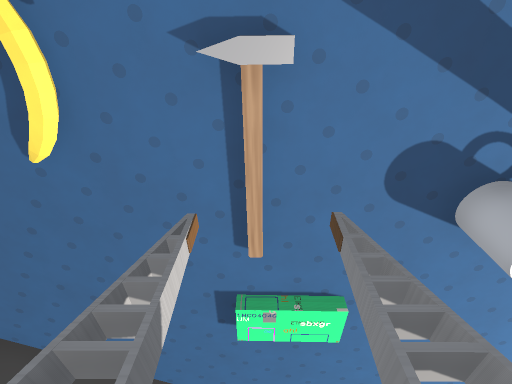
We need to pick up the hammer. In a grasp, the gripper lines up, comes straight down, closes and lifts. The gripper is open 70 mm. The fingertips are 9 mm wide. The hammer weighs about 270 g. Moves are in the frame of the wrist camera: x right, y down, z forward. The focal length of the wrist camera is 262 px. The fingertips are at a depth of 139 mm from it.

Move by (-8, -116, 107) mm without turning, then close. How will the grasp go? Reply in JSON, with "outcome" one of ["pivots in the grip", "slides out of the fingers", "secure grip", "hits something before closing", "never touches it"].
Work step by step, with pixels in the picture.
Open fingertips: (214, 84) and (288, 82)
Their height above the table: 8 mm
Way in: clear.
The fingers overlap it by 8 mm from their tips.
Width at the pads: 18 mm
Once gripped, the pads press on it head-on.
Weight: about 270 g
Center of mass: (254, 75), 8 mm horizontally from the middle of where it's gripped
The pads can hold that.
Answer: {"outcome": "secure grip"}

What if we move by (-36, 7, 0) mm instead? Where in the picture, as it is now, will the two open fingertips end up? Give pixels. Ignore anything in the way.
(129, 234) and (260, 233)

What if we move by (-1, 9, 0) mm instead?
(195, 236) and (327, 235)
